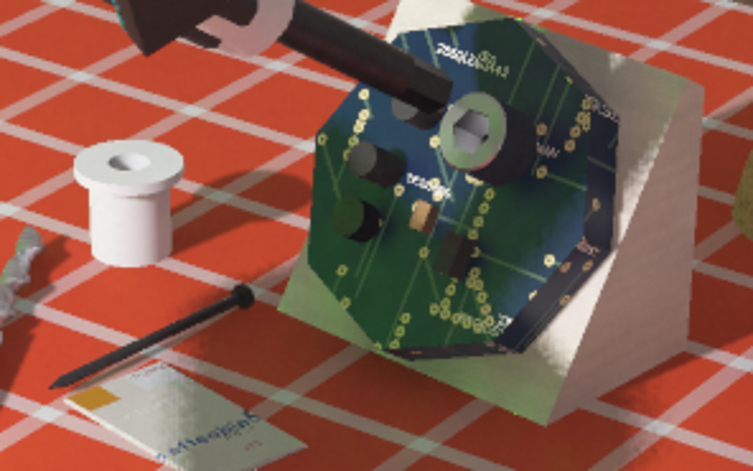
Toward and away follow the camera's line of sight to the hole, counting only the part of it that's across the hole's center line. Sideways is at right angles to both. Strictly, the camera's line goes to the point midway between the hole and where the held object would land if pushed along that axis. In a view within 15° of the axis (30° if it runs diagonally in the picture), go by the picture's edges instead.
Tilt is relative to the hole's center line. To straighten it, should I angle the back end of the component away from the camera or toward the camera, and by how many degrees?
Toward the camera, 9 degrees
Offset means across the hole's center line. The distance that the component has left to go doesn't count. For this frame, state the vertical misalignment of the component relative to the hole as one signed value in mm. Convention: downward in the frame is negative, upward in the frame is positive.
+3.2 mm
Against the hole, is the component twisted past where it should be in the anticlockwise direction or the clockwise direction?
clockwise
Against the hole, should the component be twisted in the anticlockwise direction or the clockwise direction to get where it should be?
anticlockwise
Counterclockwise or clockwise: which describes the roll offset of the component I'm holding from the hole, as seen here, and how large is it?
Clockwise, 23°.
